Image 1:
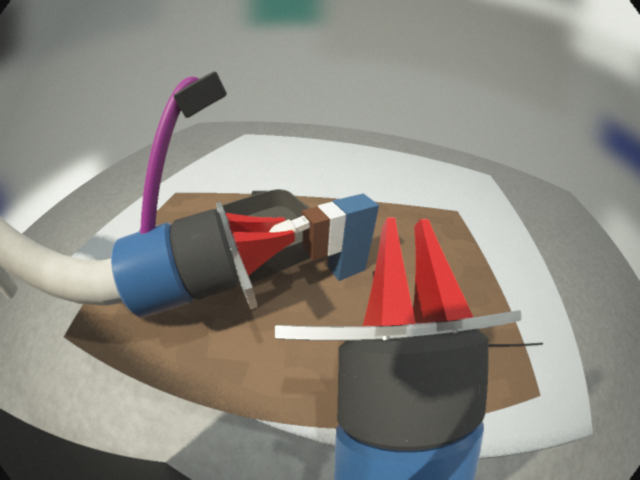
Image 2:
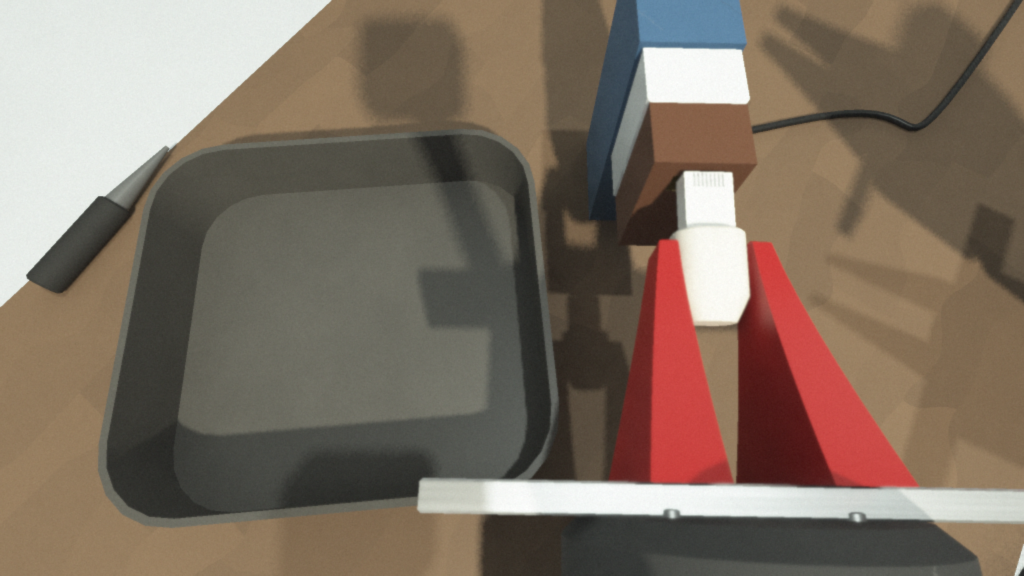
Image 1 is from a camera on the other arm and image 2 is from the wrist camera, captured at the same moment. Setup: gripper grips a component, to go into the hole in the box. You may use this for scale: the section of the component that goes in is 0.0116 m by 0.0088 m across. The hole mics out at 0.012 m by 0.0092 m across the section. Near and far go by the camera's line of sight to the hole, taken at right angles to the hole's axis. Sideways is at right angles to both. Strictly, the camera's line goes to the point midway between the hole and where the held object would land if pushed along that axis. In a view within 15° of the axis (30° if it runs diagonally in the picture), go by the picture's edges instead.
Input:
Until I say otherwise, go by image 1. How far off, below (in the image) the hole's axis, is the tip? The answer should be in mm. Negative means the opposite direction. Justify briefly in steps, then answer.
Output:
Tip at [307, 221], hole at [307, 224]
Gap along the axis ≈ 1.0 mm
Pushed straight in, it lands at [307, 221]
Its miss has a component of 3.2 px toward the top of the picture
Scale that way ≈ 1.03 px/mm
Offset = 3.2 / 1.03 = 3.1 mm
Answer: -3.1

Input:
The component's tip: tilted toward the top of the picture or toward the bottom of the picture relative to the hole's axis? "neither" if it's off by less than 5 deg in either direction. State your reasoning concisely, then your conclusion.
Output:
Tip at [307, 221]
20 mm back along its center line: [288, 229]
If it were straight, that would be at [287, 226]
The difference has a component of 2.5 px toward the bottom of the picture
At about 1.06 px/mm, that's 2.5 / 1.06 = 2.4 mm
Its rear end leans asin(2.4 / 20) = 7° that way, so its tip points toward the top of the picture
Answer: up

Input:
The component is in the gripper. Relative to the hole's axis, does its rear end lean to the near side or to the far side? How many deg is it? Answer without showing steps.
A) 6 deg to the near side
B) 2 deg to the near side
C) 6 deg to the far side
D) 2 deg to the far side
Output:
C

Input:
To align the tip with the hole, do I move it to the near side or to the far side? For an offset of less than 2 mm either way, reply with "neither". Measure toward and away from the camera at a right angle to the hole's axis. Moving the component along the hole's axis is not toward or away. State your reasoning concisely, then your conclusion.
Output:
Image 1: tip at [307, 221], hole at [307, 224]
Image 2: tip at [703, 177], hole at [692, 183]
Let g be the gap along the axis, d the offset away from image 1's camera, and s the offset downward in image 1
s ≈ -3.1 mm
In image 1 it looks -0.5 mm out along the axis: 0.94 g + 0.35 d = -0.5
In image 2 it looks 2.7 mm across the axis (right is positive): -0.95 d + 0.3 s = 2.7
Solving: g = 0.9 mm, d = -3.8 mm
Answer: far side
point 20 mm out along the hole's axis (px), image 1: [288, 230]
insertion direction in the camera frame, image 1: [0.88, -0.28, 0.38]
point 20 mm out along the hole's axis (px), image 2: [700, 254]
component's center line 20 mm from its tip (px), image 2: [707, 254]
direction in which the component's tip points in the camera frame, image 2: [0.02, -0.98, 0.20]
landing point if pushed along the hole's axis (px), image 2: [702, 173]

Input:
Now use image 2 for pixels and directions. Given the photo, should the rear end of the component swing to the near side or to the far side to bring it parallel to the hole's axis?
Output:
near side

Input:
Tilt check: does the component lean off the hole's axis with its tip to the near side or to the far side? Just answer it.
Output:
near side

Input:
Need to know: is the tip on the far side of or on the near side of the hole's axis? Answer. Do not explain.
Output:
near side
